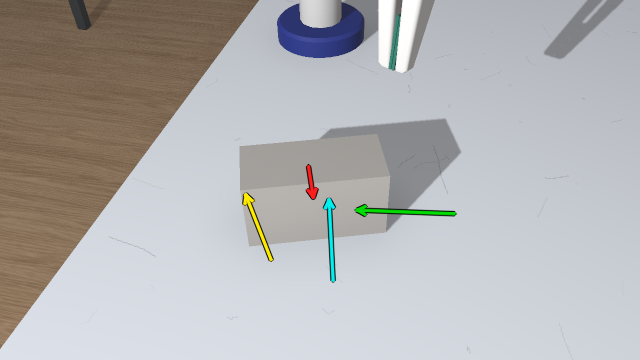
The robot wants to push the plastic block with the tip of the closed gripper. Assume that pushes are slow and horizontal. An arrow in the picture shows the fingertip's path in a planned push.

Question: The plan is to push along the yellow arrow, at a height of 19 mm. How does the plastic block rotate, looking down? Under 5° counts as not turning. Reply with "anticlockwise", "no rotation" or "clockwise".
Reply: clockwise

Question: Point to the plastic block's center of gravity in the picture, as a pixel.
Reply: (313, 189)
